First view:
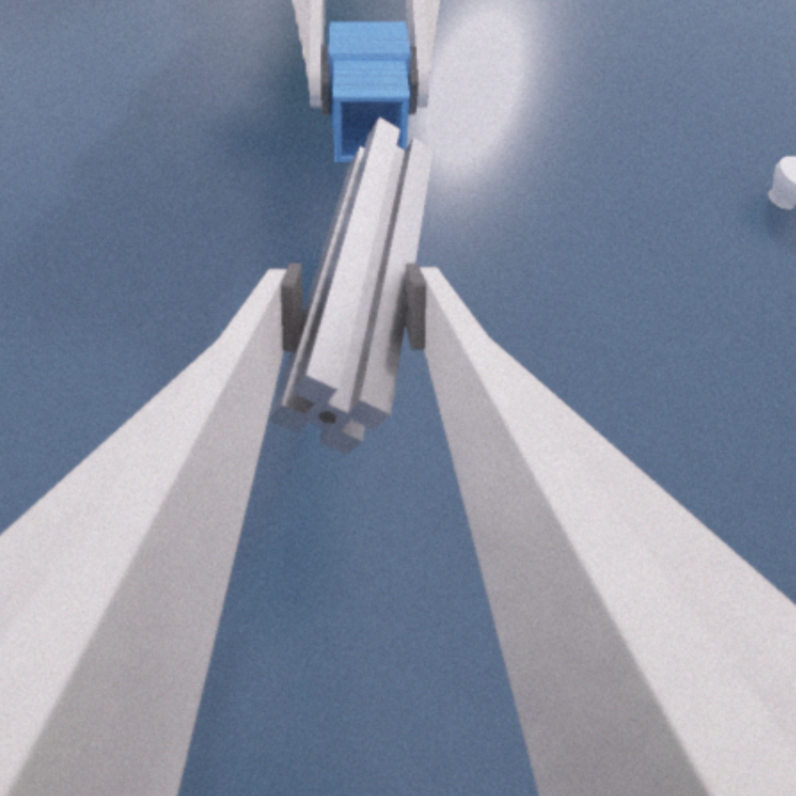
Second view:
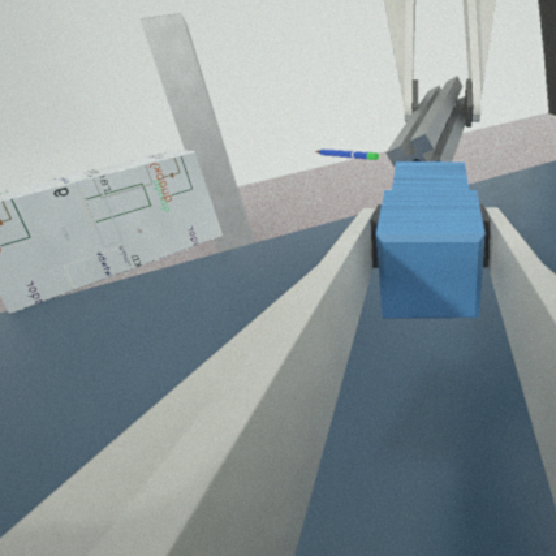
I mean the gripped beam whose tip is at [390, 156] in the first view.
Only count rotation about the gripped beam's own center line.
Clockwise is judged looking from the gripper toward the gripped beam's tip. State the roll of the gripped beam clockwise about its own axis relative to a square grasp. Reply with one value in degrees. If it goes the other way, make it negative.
+29
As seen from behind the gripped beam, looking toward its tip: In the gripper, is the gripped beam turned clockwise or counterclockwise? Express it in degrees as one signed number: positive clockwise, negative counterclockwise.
+29
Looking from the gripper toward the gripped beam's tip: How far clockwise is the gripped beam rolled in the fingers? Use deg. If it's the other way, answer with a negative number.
+29
